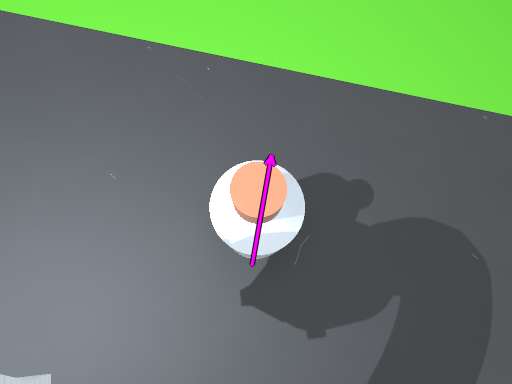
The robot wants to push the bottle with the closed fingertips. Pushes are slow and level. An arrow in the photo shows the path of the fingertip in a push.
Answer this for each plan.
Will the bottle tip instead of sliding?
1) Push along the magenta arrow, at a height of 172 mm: Yes
